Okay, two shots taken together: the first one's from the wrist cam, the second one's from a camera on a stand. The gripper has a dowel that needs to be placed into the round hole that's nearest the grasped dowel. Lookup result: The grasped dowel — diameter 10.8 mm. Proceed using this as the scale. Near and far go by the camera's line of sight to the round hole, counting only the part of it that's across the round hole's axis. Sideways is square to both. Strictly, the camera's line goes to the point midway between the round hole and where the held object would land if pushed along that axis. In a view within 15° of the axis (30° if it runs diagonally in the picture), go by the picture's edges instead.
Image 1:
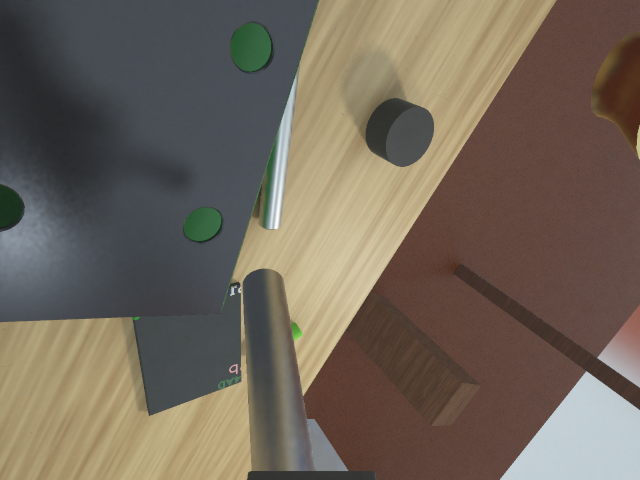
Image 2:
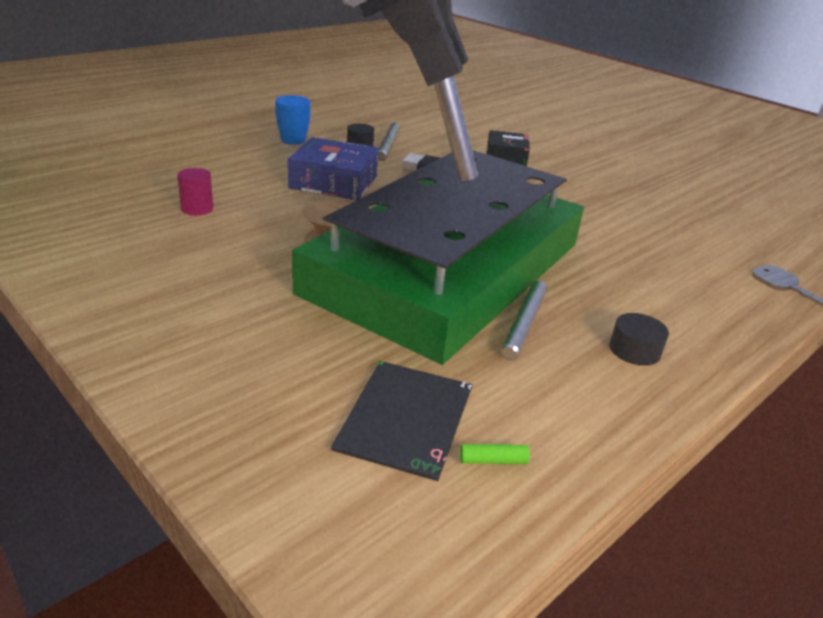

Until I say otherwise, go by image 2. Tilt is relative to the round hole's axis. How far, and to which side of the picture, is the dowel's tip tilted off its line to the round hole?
21° to the right
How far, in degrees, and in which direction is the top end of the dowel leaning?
21° to the left
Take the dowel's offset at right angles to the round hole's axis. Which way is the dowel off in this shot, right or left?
It's off to the right.
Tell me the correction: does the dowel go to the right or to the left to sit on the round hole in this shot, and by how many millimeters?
To the left, 4.2 millimeters
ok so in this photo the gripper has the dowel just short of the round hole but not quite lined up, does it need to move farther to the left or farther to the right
farther to the left
